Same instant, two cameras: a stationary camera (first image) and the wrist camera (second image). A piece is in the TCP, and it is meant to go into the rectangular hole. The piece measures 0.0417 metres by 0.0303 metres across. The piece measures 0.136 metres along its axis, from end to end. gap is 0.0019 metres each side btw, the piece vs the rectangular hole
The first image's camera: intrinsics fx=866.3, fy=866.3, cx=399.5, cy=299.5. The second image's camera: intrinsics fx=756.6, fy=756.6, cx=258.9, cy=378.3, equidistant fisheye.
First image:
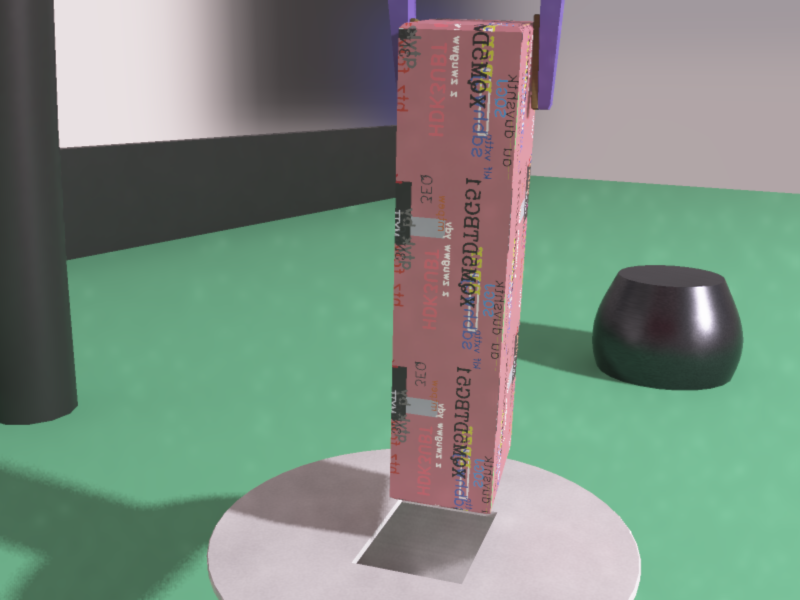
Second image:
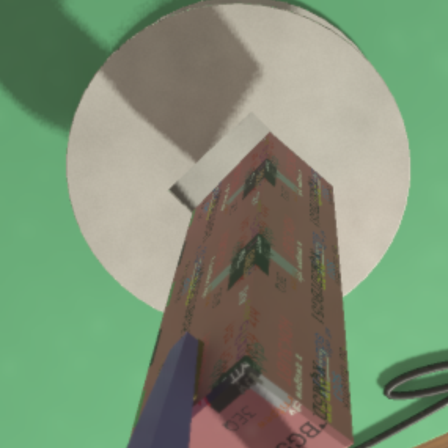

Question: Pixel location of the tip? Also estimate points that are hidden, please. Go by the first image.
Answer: (453, 472)
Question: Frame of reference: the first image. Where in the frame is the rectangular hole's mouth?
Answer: (428, 536)
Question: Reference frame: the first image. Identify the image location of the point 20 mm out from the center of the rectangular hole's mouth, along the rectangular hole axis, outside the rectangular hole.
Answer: (429, 478)
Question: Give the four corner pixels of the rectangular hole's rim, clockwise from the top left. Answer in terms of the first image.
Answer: (401, 496), (497, 512), (461, 584), (351, 562)
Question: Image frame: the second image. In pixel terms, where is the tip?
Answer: (262, 196)
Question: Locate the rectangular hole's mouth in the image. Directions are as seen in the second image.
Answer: (239, 181)
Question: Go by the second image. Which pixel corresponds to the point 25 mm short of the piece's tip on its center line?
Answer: (258, 227)
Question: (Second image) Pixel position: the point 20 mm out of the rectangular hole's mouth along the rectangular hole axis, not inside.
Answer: (237, 198)
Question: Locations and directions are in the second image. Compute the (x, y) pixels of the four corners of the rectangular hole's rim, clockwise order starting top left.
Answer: (167, 190), (251, 111), (313, 174), (228, 248)
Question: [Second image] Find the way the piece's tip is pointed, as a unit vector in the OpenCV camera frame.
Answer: [0.05, -0.61, 0.79]
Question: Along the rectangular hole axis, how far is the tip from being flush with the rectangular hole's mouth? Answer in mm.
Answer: 20 mm
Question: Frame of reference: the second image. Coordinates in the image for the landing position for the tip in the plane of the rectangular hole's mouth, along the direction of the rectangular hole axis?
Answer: (262, 180)
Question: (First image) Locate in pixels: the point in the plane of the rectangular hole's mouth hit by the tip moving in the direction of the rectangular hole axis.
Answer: (452, 529)
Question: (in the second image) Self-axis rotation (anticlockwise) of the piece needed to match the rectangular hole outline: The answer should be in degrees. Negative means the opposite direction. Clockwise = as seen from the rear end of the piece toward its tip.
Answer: -4
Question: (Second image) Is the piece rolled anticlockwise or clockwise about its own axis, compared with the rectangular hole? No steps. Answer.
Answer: Anticlockwise
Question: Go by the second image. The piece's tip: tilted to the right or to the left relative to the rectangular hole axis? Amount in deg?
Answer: 1° right
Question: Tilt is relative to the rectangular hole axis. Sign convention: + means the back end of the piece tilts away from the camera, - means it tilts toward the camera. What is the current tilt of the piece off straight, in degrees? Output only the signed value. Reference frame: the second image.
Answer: +6
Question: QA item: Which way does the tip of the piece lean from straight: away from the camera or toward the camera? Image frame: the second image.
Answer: The tip leans 6° toward the camera.
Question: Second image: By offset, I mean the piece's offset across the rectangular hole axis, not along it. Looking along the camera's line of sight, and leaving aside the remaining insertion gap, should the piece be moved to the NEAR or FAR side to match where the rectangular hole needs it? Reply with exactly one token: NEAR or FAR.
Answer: FAR
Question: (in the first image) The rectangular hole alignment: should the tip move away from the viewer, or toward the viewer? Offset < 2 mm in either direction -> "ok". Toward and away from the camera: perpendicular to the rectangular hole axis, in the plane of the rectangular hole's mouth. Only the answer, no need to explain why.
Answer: Toward
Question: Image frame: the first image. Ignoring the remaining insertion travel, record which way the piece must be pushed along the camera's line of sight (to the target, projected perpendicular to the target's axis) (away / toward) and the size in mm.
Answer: Toward, 5 mm
